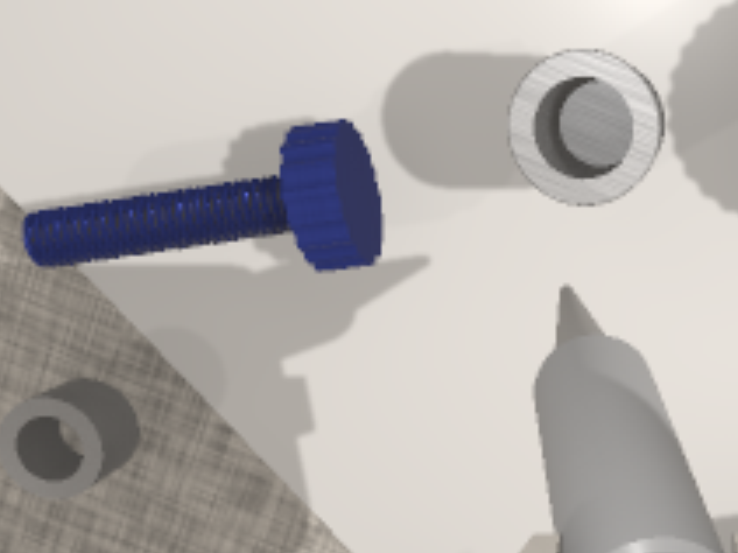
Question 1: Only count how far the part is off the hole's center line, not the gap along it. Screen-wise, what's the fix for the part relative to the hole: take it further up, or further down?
Take it further up on the screen.
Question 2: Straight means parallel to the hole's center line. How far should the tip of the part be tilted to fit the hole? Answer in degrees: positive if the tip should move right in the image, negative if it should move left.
+11°
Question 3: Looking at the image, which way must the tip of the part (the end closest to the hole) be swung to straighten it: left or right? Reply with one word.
right
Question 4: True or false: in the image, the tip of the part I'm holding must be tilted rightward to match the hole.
True
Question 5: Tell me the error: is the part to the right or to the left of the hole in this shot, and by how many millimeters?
To the left, 3 millimeters
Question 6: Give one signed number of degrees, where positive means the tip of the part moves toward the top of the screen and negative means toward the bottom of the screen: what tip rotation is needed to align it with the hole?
-9
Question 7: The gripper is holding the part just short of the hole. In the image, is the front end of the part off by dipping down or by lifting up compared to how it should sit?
up
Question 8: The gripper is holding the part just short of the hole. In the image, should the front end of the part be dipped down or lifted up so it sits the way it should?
down
